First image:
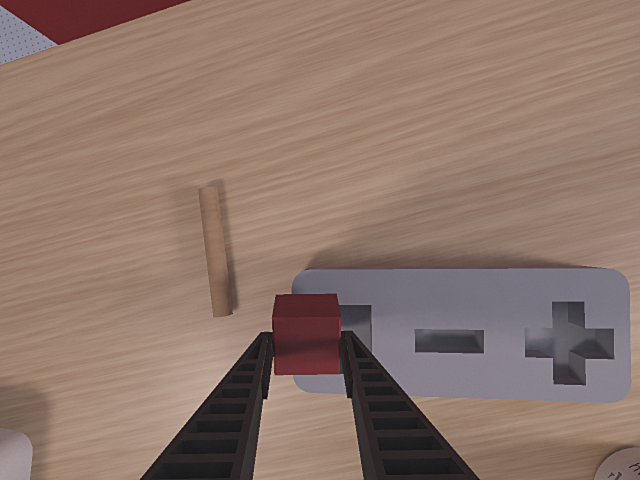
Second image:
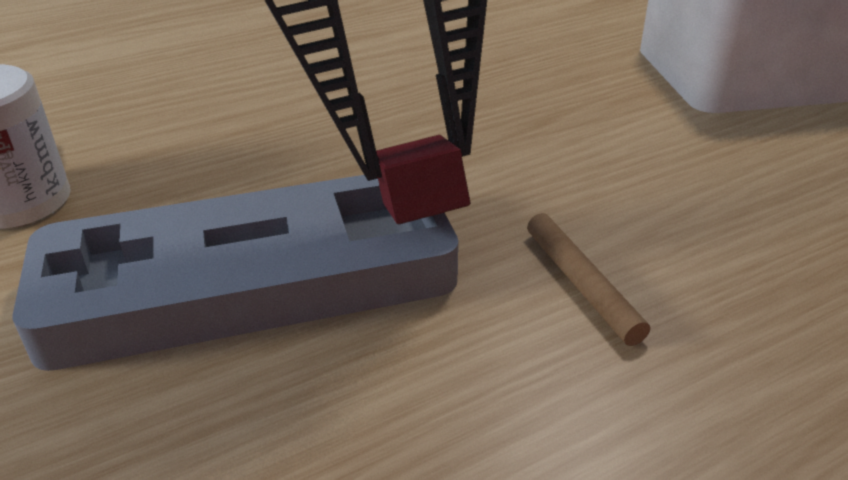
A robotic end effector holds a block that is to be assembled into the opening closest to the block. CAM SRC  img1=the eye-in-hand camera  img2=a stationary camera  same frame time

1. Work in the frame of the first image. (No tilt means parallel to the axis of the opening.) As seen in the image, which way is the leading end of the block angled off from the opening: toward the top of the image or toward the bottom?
top
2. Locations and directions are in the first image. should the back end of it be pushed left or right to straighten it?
left
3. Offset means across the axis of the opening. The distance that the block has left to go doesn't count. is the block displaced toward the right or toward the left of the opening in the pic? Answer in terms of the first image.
toward the left
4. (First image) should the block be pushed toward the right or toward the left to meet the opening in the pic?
toward the right
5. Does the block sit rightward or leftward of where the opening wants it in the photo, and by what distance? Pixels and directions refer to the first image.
Leftward, 15 mm
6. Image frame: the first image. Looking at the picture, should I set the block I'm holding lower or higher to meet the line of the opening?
lower
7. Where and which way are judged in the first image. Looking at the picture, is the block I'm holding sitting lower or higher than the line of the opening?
higher
